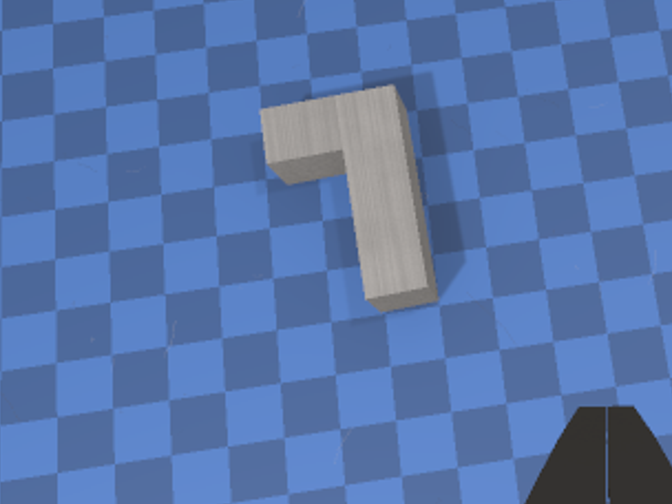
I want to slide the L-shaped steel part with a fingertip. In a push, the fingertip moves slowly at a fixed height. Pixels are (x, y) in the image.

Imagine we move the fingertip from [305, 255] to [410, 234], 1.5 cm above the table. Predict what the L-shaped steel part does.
It slides, and turns counterclockwise by about 25° (seen from above).
